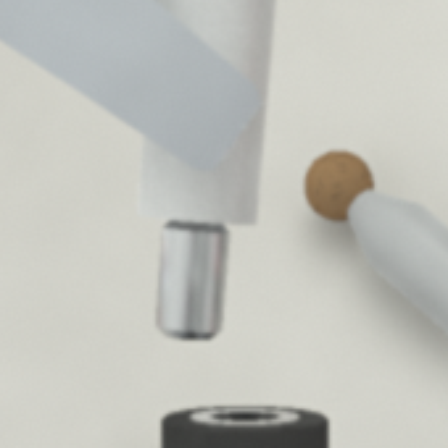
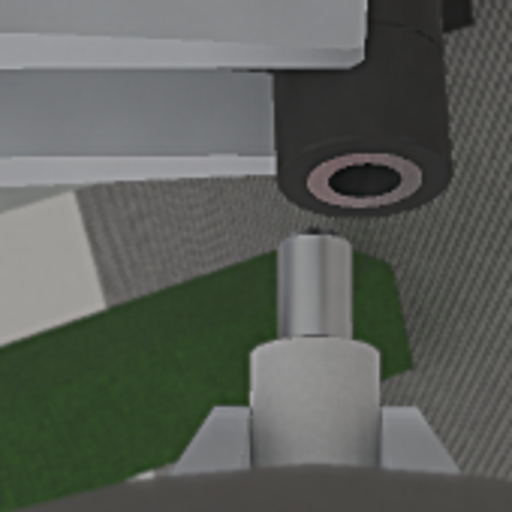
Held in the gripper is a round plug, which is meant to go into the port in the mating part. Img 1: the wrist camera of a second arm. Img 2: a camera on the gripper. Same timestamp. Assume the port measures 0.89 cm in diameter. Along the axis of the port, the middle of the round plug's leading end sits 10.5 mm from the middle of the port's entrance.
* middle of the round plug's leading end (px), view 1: (187, 337)
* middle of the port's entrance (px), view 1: (245, 416)
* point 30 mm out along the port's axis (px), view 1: (245, 172)
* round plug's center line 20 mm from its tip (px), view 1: (201, 167)
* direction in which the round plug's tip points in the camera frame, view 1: [-0.09, 0.97, 0.21]
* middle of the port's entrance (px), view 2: (364, 180)
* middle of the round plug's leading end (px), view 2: (314, 237)
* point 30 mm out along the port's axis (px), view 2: (377, 418)
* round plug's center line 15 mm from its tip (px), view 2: (315, 364)
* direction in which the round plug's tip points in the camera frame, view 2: [-0.01, -0.96, 0.29]
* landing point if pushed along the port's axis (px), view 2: (311, 154)
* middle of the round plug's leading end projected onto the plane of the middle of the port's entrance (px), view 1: (188, 424)
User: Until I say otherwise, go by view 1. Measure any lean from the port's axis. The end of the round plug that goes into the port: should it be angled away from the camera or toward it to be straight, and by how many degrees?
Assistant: Toward the camera, 2°
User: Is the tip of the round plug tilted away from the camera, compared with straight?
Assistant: Yes
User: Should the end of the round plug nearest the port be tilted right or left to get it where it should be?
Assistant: right
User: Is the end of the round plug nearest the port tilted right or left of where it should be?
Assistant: left
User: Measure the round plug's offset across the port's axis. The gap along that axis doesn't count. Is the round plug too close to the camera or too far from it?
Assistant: Too close
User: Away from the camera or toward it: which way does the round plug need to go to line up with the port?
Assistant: away
